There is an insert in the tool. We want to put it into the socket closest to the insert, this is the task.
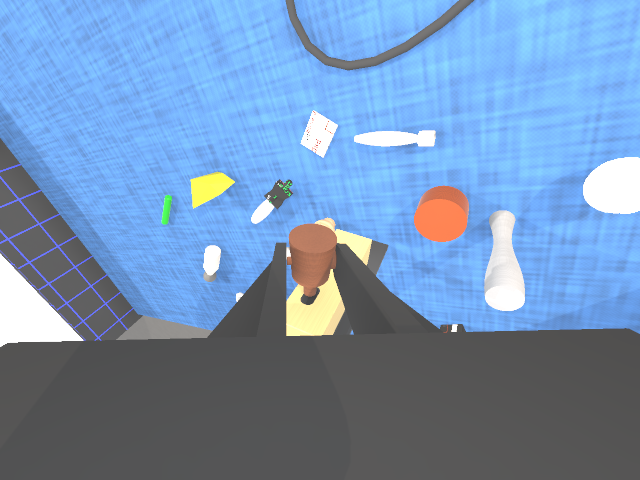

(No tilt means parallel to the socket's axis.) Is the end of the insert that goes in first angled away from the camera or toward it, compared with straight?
toward

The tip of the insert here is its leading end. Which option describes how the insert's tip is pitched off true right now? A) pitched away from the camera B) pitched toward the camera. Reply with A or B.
B

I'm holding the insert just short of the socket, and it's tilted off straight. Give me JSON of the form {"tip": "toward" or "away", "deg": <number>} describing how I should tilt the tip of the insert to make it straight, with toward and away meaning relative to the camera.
{"tip": "away", "deg": 3}

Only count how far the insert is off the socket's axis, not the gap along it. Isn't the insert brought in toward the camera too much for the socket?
No

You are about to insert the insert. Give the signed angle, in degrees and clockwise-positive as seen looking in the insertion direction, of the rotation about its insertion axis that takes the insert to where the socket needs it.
+29°

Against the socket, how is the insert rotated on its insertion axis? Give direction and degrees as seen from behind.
Anticlockwise 29°
